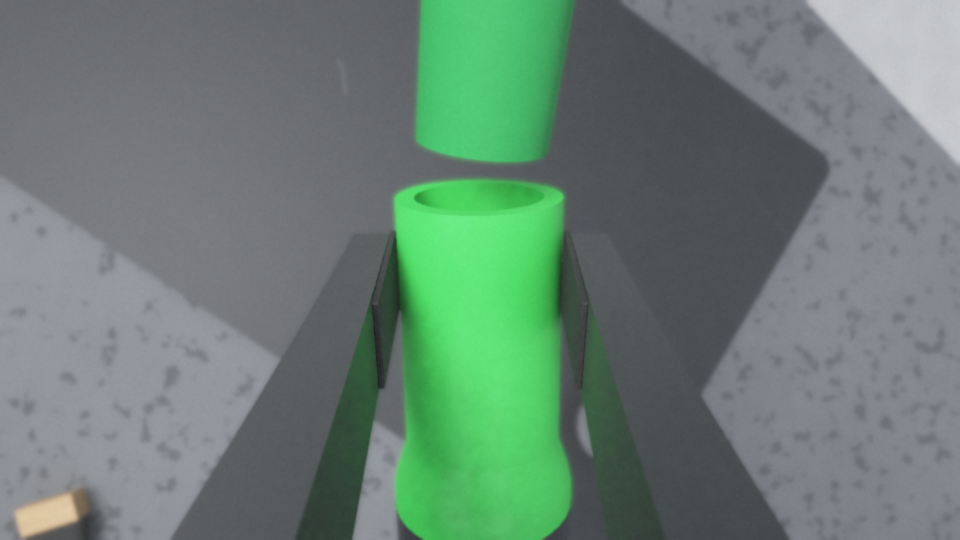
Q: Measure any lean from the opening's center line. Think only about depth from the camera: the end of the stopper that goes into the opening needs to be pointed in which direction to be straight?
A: Toward the camera
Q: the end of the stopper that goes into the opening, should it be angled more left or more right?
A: right
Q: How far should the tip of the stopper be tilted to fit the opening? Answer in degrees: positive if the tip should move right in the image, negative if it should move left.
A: +7°
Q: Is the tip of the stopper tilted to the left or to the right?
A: The tip is tilted to the left.
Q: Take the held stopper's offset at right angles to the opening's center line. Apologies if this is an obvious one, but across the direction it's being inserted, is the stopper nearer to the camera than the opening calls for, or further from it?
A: nearer
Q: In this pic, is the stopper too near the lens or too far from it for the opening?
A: Too near
